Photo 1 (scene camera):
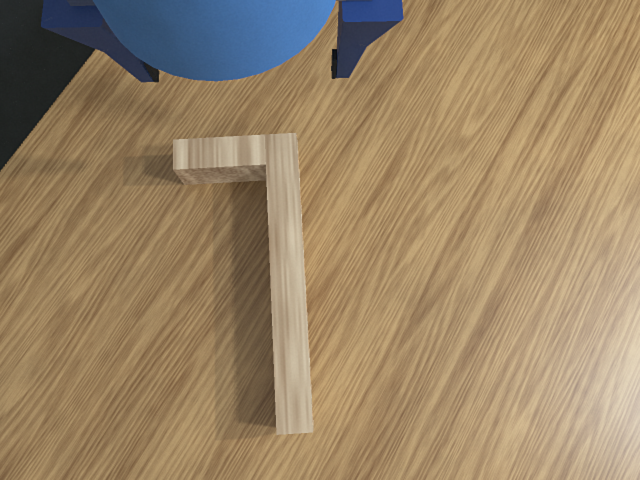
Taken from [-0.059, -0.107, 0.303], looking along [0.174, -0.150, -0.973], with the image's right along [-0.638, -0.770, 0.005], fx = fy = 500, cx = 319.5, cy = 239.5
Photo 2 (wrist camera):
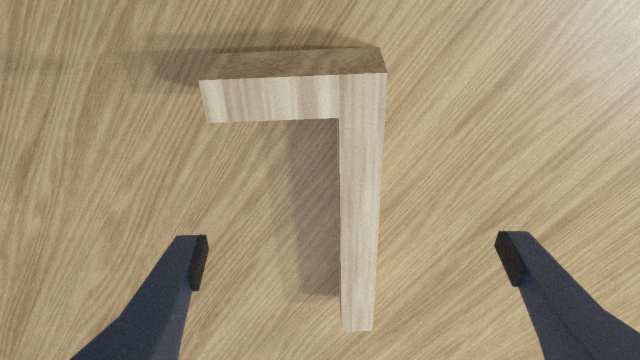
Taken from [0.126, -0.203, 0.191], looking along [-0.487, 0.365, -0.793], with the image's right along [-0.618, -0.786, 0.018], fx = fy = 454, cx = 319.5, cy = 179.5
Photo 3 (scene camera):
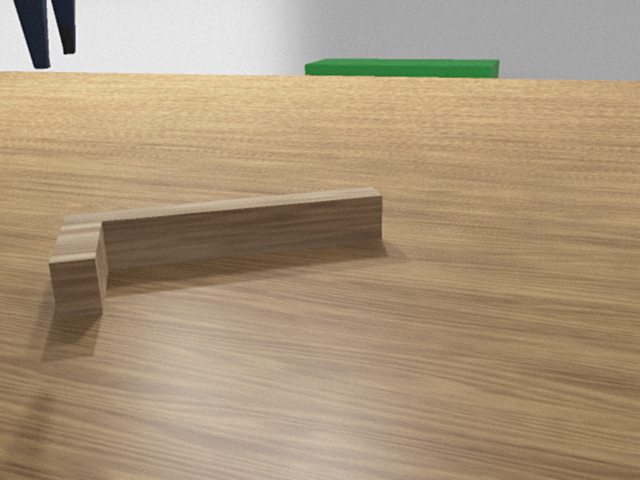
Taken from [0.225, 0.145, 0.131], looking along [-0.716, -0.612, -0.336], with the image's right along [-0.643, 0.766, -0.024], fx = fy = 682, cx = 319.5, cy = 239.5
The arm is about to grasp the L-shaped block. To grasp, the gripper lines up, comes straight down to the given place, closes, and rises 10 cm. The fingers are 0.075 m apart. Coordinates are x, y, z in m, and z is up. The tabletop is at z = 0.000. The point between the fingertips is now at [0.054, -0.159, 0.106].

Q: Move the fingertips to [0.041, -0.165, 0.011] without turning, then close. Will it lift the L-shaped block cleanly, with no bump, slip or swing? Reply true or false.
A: false

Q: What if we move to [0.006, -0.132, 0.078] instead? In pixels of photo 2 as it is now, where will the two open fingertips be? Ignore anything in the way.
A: [264, 289] and [460, 286]

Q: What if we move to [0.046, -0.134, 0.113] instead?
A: [160, 313] and [431, 309]
